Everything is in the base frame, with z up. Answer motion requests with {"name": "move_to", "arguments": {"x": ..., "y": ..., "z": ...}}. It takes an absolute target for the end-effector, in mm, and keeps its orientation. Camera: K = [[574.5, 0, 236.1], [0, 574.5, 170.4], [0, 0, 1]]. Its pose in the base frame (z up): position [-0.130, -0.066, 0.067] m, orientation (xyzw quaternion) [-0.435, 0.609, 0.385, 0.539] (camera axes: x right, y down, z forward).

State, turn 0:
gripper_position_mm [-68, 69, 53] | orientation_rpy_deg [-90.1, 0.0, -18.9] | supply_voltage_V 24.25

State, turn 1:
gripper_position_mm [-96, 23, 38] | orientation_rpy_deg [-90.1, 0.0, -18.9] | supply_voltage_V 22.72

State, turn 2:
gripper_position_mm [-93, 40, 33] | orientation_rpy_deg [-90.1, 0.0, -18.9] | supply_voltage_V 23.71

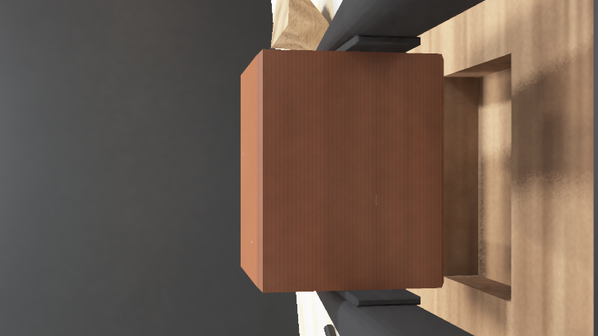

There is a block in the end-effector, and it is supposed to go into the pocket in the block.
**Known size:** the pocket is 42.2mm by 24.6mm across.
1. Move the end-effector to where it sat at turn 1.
{"name": "move_to", "arguments": {"x": -96, "y": 23, "z": 38}}
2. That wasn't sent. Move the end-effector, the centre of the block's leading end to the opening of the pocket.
{"name": "move_to", "arguments": {"x": -94, "y": 41, "z": 22}}
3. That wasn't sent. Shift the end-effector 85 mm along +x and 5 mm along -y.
{"name": "move_to", "arguments": {"x": -8, "y": 35, "z": 33}}
